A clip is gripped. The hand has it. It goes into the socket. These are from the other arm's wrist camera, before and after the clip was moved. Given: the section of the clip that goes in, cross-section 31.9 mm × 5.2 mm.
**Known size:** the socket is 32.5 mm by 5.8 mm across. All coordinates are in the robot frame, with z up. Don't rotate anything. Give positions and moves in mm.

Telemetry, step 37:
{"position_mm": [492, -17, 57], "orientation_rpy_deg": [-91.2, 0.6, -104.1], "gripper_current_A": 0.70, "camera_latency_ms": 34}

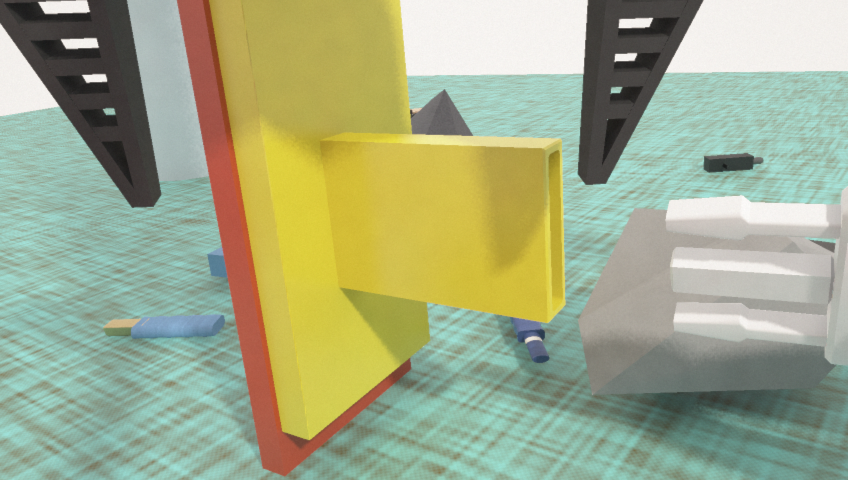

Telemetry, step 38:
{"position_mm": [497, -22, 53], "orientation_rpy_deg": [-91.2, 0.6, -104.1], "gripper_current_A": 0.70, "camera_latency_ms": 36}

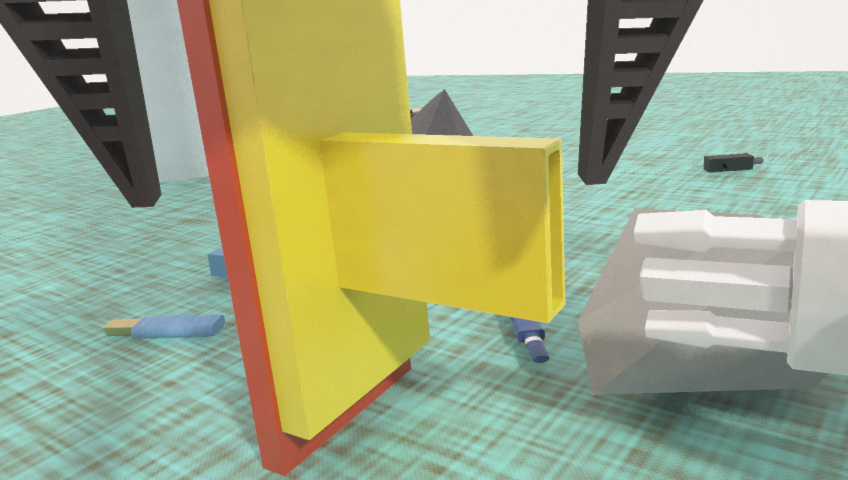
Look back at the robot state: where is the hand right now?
[497, -22, 53]
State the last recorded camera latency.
36 ms
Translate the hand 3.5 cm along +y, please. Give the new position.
[497, 13, 53]
